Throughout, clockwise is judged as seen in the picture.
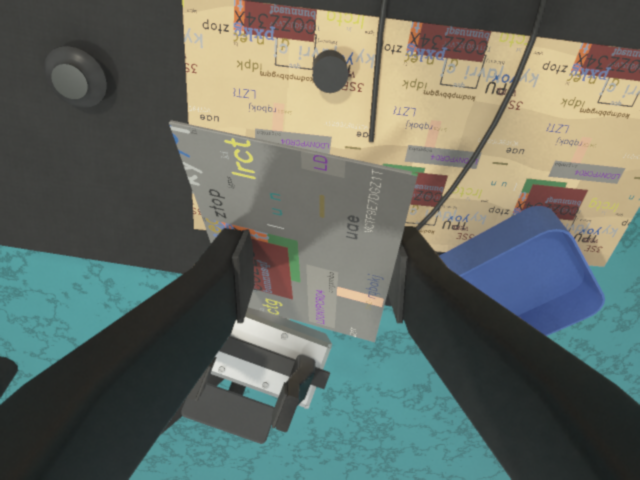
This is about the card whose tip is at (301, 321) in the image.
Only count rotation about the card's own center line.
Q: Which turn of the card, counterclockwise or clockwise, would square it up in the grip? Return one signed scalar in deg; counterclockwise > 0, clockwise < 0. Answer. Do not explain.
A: 17

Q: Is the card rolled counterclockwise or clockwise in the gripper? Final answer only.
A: clockwise
